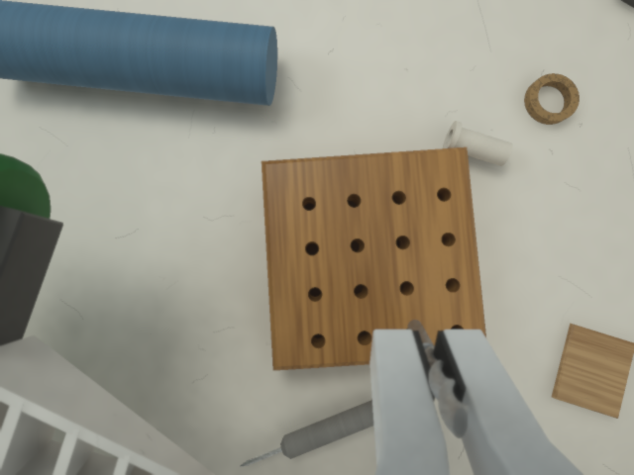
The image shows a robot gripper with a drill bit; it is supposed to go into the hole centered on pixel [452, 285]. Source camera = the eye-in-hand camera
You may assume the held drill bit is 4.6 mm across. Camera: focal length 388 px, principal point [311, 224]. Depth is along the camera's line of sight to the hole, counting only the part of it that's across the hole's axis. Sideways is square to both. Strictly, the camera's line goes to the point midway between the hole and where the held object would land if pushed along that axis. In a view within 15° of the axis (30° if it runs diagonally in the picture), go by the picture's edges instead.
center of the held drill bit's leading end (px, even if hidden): [414, 326]
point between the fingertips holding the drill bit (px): [424, 348]
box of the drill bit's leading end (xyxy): [409, 320, 420, 332]
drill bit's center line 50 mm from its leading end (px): [440, 380]
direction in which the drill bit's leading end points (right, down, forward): [0.16, 0.05, 0.99]
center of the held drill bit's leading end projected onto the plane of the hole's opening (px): [408, 321]
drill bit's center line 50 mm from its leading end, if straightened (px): [480, 372]
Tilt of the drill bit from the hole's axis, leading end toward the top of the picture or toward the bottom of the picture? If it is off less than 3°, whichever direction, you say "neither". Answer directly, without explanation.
up
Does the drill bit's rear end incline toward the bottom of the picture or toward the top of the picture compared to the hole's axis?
down
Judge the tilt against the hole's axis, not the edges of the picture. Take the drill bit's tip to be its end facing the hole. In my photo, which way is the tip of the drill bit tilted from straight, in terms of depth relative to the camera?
Away from the camera
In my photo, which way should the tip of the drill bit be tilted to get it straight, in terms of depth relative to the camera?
Toward the camera
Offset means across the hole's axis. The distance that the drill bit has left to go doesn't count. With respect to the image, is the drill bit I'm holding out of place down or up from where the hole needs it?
down
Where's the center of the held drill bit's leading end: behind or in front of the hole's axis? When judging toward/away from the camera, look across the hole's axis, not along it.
in front
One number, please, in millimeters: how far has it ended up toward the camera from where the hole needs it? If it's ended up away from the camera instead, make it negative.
+10 mm
